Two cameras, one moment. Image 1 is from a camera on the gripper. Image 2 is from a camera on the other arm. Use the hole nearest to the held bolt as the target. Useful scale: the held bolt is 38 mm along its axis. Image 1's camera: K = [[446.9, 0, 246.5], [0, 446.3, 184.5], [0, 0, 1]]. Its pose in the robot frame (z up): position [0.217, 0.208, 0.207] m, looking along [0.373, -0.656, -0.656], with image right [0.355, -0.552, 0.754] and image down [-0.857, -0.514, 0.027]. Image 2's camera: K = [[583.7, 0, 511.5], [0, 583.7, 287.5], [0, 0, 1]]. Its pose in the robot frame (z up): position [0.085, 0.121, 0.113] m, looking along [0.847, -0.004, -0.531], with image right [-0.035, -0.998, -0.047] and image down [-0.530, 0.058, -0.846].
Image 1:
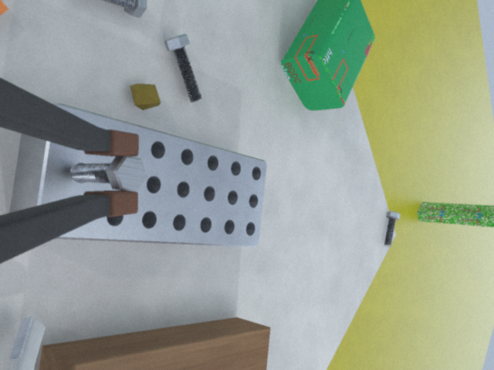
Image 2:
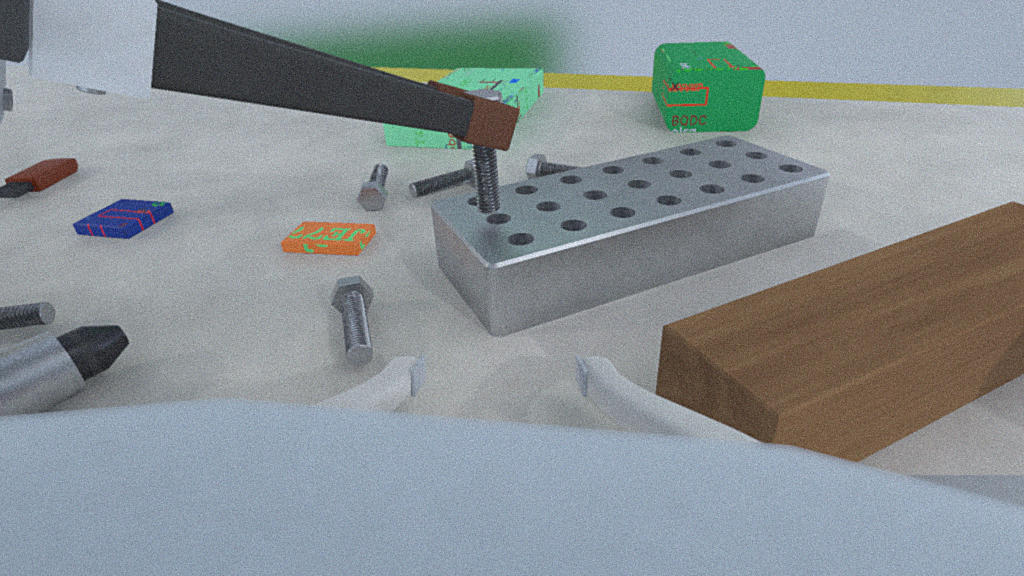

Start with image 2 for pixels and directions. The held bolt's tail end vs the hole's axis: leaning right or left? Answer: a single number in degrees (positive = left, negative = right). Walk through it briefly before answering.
Tip at (488, 209)
30 mm back along its center line: (482, 120)
If it were straight, that would be at (482, 120)
The difference has a component of 0.0 px right
At about 3.23 px/mm, that's 0.0 / 3.23 = 0.0 mm
Its tail end leans asin(0.0 / 30) = 0° that way
So: 0

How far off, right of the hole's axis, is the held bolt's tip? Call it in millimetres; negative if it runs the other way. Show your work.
Tip at (488, 209), hole at (498, 218)
Gap along the axis ≈ 4.4 mm
Pushed straight in, it lands at (489, 221)
Its miss has a component of 8.8 px left
Scale that way ≈ 2.92 px/mm
Offset = 8.8 / 2.92 = 3.0 mm
So: -3.0

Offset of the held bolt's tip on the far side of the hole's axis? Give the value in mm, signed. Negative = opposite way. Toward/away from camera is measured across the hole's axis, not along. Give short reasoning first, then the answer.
Image 2: tip at (488, 209), hole at (498, 218)
Image 1: tip at (78, 172), hole at (81, 172)
Let g be the gap along the axis, d the offset away from image 2's camera, and s the offset to the right in image 2
s ≈ -3.0 mm
In image 2 it looks 3.2 mm out along the axis: 0.9 g + 0.43 d = 3.2
In image 1 it looks 0.0 mm across the axis (down is positive): -0.87 d + 0.5 s = 0.0
Solving: g = 4.4 mm, d = -1.7 mm
So: -1.7

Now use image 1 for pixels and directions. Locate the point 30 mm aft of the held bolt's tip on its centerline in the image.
(119, 173)

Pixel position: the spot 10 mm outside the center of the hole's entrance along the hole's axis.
(93, 173)

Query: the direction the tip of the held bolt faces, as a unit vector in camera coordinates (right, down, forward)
[-0.75, -0.03, 0.66]

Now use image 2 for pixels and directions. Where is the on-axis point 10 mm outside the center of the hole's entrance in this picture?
(496, 191)

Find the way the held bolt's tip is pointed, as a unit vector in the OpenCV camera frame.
[0.05, 0.85, 0.53]

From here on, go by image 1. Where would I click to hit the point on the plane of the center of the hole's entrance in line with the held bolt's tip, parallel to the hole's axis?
(73, 172)
